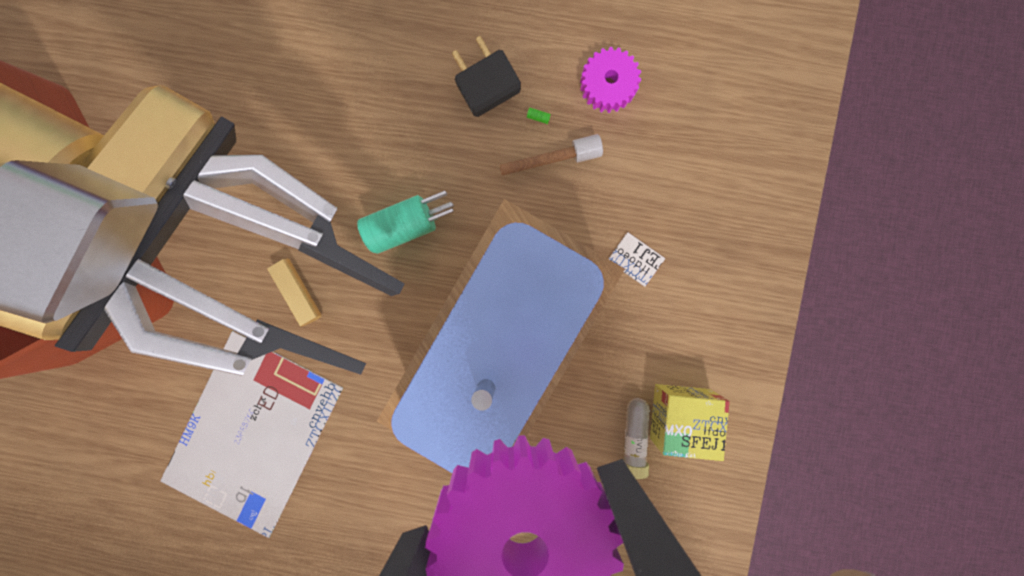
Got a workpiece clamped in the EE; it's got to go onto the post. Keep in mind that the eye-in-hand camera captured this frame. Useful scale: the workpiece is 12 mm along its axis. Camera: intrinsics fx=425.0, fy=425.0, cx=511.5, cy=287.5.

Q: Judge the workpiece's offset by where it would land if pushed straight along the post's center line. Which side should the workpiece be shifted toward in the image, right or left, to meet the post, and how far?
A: Left, 19 mm
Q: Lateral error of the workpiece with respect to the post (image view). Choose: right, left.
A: Right
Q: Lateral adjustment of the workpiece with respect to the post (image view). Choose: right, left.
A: Left
